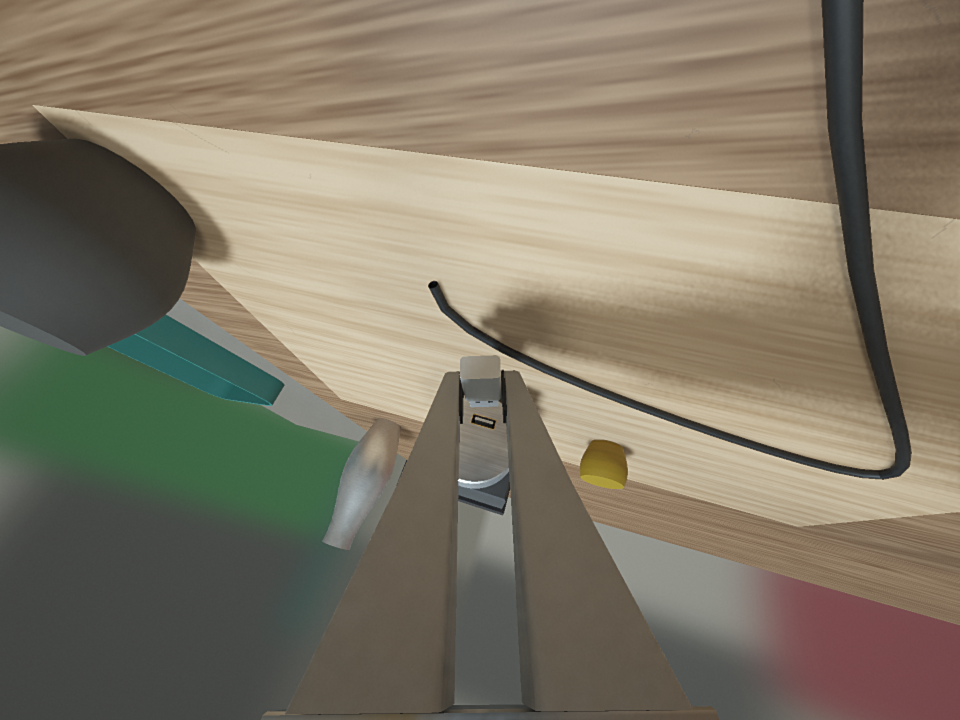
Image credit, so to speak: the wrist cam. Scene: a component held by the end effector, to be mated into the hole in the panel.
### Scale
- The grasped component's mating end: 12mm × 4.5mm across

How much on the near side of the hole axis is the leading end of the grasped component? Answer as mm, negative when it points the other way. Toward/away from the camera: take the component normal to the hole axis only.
2.5
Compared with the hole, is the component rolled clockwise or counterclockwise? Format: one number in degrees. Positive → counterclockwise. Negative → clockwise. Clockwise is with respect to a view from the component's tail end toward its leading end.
17
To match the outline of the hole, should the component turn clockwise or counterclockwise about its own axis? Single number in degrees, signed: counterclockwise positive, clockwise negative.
-17
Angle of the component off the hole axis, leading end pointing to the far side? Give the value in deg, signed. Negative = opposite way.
-1
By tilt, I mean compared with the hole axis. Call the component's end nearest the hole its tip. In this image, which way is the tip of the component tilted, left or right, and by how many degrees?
Right, 3 degrees
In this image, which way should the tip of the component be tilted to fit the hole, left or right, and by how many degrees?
Left, 3 degrees
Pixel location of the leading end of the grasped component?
(484, 402)
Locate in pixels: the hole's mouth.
(483, 421)
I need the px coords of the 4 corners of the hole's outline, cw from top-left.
(473, 414), (496, 420), (493, 429), (470, 422)
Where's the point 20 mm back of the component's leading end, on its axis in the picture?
(482, 382)
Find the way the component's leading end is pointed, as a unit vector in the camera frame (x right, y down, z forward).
[0.06, 0.48, 0.87]
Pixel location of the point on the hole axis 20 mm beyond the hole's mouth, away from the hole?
(483, 408)
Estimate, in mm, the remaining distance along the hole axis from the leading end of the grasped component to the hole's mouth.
34.6 mm
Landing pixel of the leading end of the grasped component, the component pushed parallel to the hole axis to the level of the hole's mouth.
(484, 426)
